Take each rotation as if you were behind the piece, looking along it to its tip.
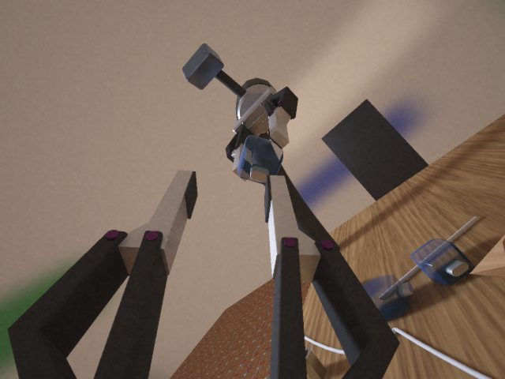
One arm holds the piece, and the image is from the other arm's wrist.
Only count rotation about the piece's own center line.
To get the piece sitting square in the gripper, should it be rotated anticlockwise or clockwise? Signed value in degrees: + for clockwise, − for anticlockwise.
-26

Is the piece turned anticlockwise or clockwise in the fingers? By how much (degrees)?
26° clockwise
